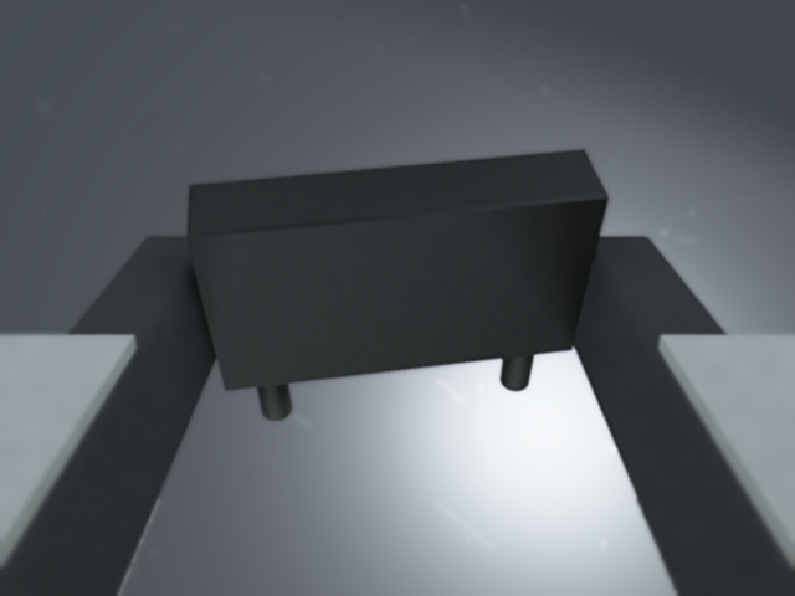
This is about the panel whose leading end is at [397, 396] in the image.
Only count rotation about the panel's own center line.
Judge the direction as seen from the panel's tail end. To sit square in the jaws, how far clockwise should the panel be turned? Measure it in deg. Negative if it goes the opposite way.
+8

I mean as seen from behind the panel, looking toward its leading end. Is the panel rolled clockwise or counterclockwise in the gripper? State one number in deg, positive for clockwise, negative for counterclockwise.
-8

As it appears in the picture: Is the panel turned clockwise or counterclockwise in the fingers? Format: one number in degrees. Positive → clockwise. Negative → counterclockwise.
-8

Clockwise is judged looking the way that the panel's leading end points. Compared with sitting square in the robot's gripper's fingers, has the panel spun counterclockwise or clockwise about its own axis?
counterclockwise
